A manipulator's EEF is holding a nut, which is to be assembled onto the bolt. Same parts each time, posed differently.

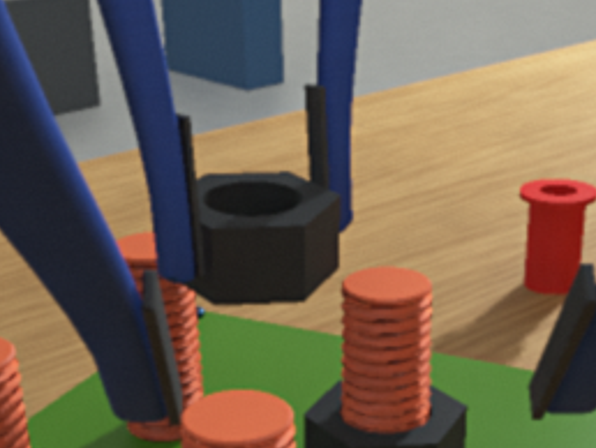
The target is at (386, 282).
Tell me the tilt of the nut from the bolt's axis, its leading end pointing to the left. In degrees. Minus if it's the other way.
+2

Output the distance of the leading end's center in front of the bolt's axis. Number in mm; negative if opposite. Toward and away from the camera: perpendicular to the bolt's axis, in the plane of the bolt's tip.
-4.1

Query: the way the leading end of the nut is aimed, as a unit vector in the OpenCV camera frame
[0.00, 0.86, 0.51]

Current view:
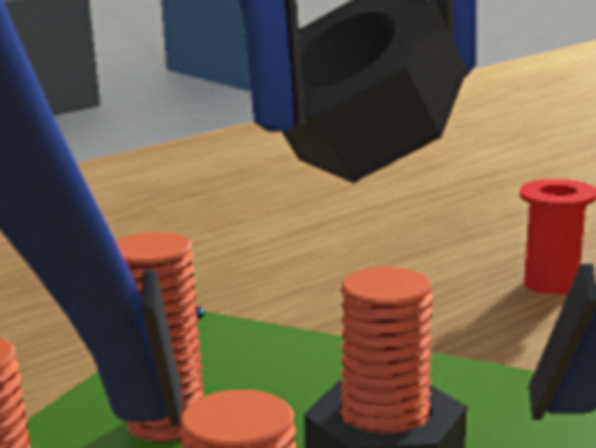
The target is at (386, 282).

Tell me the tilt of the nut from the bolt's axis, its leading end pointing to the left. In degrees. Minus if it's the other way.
-25

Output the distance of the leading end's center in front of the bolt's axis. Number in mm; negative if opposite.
+2.7

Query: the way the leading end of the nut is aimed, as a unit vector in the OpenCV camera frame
[0.46, 0.59, 0.66]

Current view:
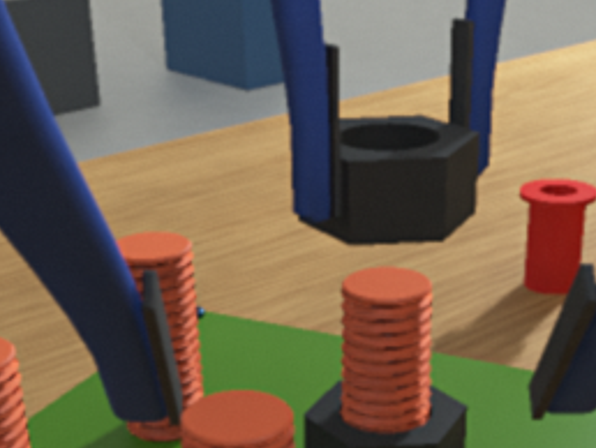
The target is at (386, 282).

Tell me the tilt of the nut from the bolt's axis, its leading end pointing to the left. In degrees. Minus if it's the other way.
0

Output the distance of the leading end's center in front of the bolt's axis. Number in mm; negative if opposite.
0.0

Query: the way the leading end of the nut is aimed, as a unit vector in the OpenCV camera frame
[0.03, 0.88, 0.47]

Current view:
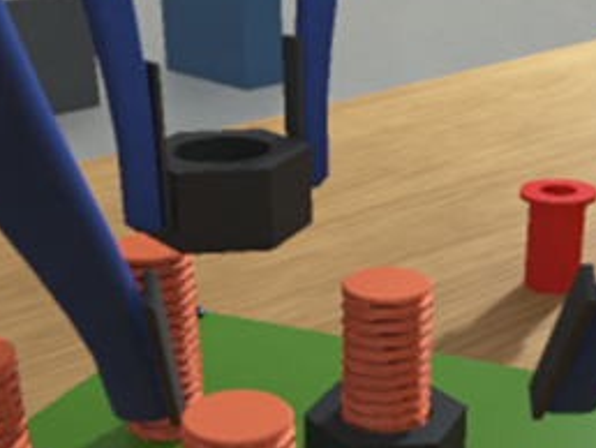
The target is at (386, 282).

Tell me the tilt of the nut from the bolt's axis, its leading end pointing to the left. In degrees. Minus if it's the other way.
0

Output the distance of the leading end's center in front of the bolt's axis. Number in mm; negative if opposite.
-6.3

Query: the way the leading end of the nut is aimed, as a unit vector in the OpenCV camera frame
[0.03, 0.89, 0.46]
